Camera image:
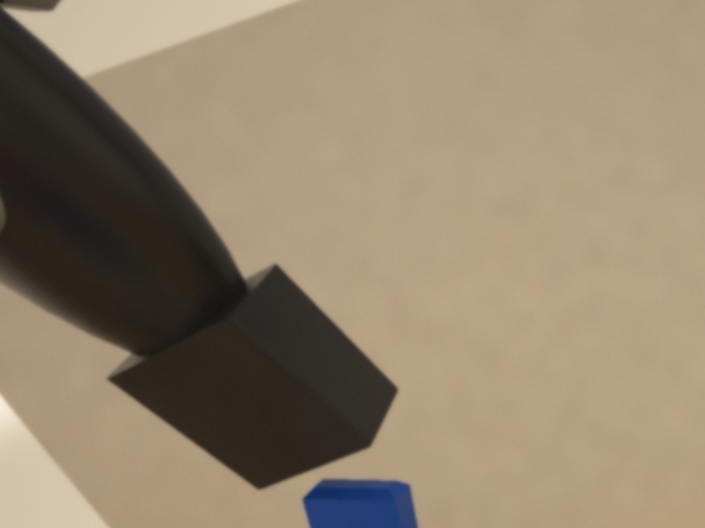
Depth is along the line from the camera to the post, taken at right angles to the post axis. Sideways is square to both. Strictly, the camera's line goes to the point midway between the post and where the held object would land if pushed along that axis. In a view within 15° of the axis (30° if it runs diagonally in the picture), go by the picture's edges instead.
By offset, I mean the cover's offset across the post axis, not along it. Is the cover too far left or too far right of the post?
left
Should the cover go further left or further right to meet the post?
right
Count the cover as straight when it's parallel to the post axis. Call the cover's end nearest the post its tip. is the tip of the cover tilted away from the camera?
yes
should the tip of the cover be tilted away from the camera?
no
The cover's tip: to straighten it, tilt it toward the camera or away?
Toward, by 3°.
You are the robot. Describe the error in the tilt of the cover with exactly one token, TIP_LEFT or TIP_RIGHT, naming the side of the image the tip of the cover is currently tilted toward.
TIP_RIGHT
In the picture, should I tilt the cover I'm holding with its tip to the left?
Yes
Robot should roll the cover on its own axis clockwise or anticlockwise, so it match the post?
anticlockwise
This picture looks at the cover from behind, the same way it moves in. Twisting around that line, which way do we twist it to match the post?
Counterclockwise.
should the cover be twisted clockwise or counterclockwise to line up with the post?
counterclockwise
